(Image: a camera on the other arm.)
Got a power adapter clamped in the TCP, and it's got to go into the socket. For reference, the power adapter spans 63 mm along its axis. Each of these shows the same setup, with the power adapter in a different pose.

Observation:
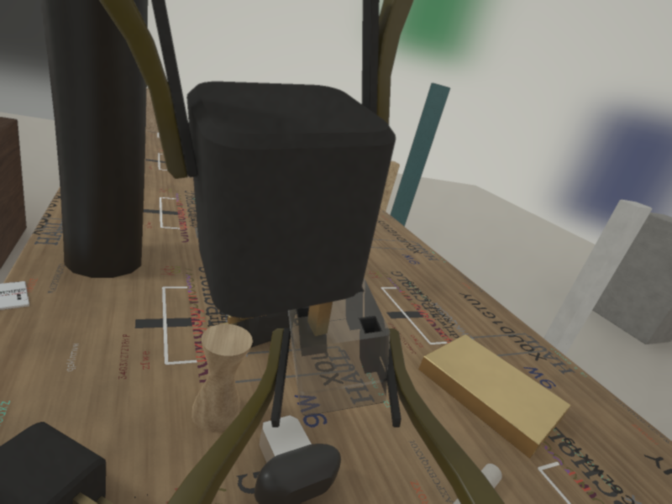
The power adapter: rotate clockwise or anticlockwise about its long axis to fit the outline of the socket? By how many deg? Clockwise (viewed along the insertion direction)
13.1° clockwise

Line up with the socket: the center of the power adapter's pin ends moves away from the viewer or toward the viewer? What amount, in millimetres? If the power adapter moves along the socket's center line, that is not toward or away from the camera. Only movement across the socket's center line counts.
3.7 mm away

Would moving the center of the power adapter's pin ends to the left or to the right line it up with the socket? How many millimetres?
18.3 mm right
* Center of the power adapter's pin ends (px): [276, 309]
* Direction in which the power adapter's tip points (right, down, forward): [-0.14, 0.80, 0.58]
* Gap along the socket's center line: 3.8 mm

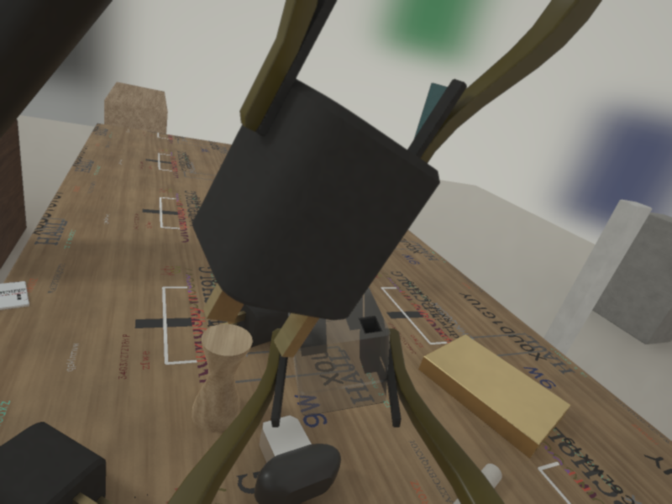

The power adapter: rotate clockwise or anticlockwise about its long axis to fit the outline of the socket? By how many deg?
19.8° clockwise

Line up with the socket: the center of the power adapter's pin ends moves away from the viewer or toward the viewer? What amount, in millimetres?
12.1 mm away

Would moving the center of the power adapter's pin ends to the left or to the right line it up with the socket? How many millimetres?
28.2 mm right
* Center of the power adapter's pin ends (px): [241, 320]
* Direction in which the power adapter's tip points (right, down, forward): [-0.52, 0.81, 0.27]
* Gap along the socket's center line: 8.1 mm

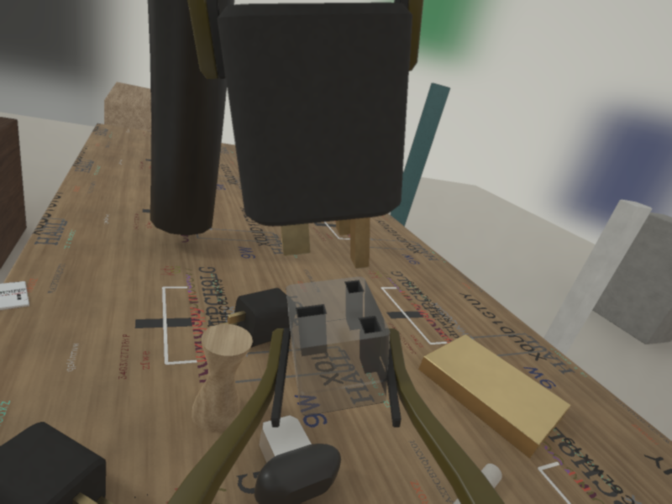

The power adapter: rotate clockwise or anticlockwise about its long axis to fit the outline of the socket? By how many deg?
0.3° clockwise

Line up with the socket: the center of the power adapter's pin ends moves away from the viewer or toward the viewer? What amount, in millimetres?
1.0 mm toward

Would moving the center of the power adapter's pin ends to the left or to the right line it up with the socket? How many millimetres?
3.4 mm right
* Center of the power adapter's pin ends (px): [320, 249]
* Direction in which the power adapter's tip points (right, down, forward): [0.02, 0.88, 0.47]
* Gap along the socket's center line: 21.3 mm

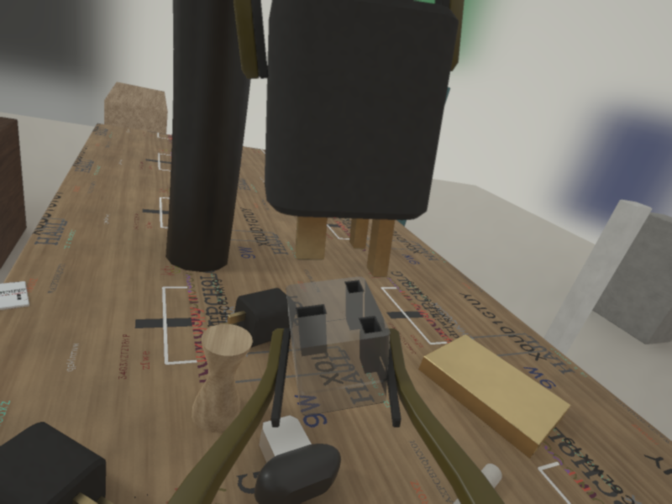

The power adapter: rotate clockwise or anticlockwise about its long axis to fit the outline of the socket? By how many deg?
0.0°

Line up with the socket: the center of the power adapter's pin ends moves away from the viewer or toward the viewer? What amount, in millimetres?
5.3 mm away

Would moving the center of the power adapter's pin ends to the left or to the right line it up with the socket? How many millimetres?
0.8 mm left
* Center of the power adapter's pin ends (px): [334, 258]
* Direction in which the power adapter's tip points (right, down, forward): [-0.09, 0.94, 0.34]
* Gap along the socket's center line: 21.6 mm
